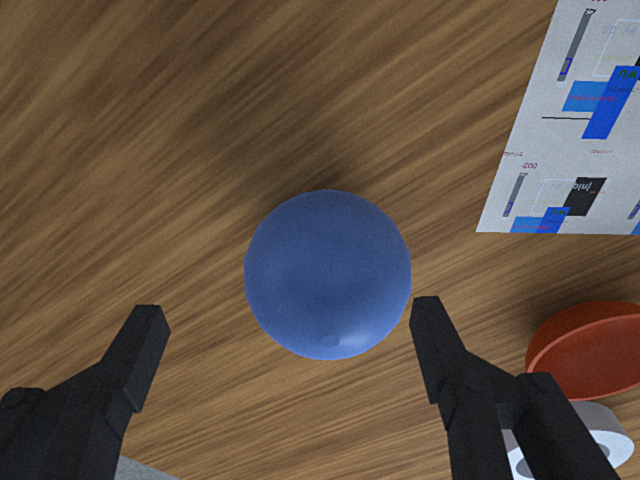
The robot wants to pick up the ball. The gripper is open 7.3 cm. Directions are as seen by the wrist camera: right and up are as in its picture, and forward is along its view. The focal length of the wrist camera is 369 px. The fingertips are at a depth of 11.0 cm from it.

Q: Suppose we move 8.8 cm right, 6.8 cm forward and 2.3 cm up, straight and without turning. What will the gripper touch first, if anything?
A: The ball

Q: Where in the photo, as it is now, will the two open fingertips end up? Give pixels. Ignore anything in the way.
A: (408, 240) and (559, 235)

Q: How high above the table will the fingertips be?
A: 1.6 cm
